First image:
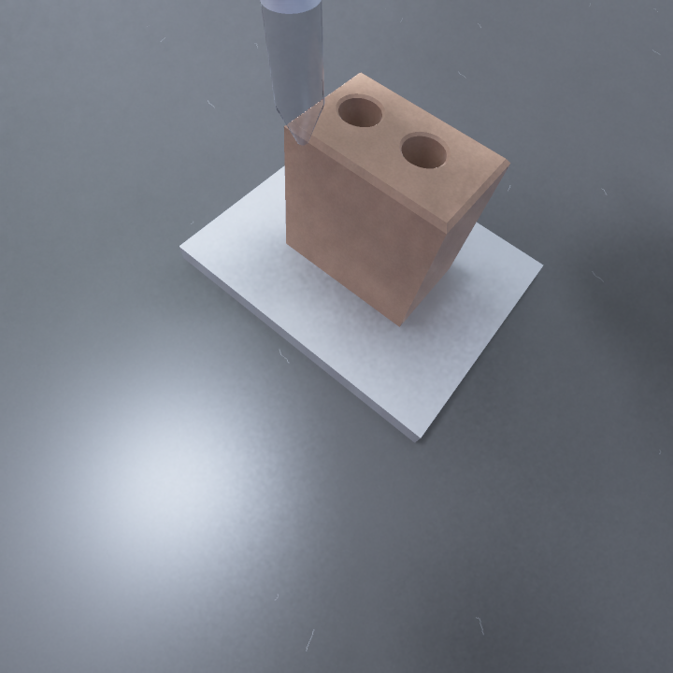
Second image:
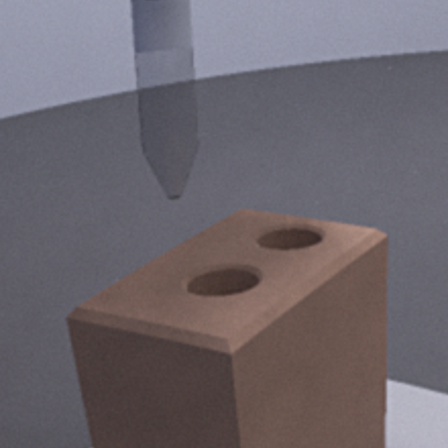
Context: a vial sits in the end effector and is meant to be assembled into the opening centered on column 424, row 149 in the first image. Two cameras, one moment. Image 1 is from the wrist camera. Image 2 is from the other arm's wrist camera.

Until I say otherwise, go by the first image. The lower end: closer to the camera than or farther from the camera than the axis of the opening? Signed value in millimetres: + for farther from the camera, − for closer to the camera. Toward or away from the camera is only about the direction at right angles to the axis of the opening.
-14.2
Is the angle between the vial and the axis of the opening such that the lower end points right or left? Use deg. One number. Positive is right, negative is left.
5
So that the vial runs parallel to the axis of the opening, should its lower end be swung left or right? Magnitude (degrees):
5 deg left
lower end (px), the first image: [302, 141]
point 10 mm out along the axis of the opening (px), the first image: [434, 121]
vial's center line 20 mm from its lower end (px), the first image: [297, 70]
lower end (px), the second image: [174, 197]
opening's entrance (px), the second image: [222, 279]
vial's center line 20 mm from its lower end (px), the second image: [168, 114]
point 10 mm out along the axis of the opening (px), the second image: [218, 233]
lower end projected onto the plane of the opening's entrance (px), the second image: [177, 221]
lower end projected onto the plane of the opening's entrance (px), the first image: [302, 158]
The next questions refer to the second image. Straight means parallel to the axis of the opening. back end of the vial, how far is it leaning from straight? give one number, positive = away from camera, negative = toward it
+5°
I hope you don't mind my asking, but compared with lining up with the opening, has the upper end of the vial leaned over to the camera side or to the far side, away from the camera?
Far side
